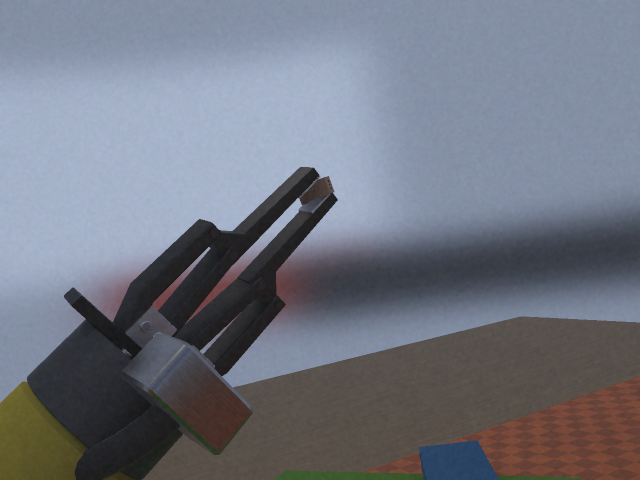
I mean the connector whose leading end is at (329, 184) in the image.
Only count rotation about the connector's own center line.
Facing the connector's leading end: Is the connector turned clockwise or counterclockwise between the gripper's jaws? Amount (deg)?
29 degrees clockwise
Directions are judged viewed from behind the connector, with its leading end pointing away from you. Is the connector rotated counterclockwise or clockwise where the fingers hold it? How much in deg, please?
29 degrees counterclockwise
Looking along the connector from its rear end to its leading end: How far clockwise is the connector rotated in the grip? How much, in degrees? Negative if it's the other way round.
-29
